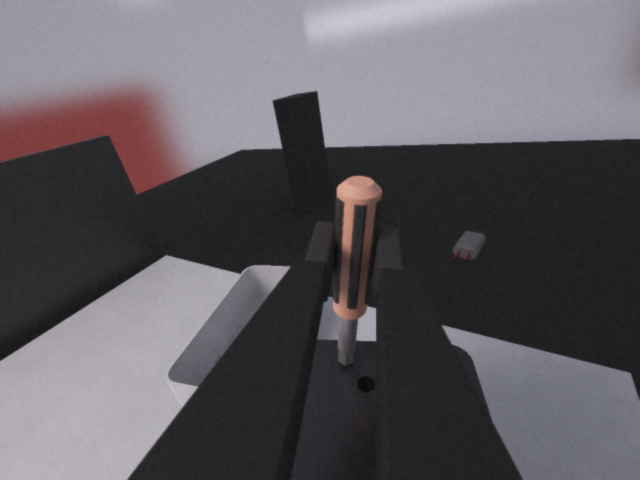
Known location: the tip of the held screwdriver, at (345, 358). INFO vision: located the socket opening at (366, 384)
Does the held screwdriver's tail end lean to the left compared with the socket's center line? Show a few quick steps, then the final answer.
Bottom at (345, 358)
50 mm back along its center line: (351, 288)
If it were straight, that would be at (333, 283)
The difference has a component of 16.5 px to the right
At about 2.27 px/mm, that's 16.5 / 2.27 = 7.3 mm
Its tail end leans asin(7.3 / 50) = 8° that way, so its bottom points to the left
Final answer: No
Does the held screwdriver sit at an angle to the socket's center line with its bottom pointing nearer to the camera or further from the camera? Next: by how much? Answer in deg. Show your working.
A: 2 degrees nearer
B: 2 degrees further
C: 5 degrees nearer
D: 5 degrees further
Bottom at (345, 358)
50 mm back along its center line: (351, 288)
If it were straight, that would be at (333, 283)
The difference has a component of 6.0 px nearer to the camera
At about 1.44 px/mm, that's 6.0 / 1.44 = 4.2 mm
Its tail end leans asin(4.2 / 50) = 5° that way, so its bottom points further from the camera
Final answer: D
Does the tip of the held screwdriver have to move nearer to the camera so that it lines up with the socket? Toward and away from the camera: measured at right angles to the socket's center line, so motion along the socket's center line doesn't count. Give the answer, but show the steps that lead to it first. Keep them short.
Bottom at (345, 358), socket at (366, 384)
Gap along the axis ≈ 2.9 mm
Pushed straight in, it lands at (346, 362)
Its miss has a component of 23.9 px further from the camera
Scale that way ≈ 1.74 px/mm
Offset = 23.9 / 1.74 = 13.7 mm
Final answer: Yes
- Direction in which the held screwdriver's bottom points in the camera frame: [0.01, 0.83, 0.56]
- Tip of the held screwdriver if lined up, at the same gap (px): (365, 380)
